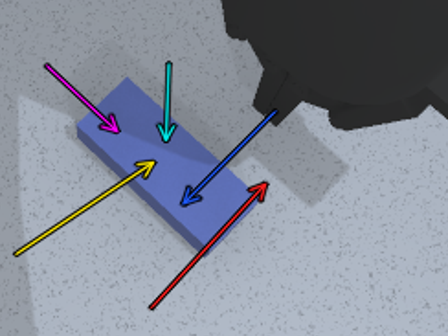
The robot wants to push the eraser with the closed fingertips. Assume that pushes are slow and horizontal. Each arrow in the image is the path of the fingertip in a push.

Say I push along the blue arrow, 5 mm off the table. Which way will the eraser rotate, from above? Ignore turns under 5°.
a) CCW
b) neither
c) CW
c
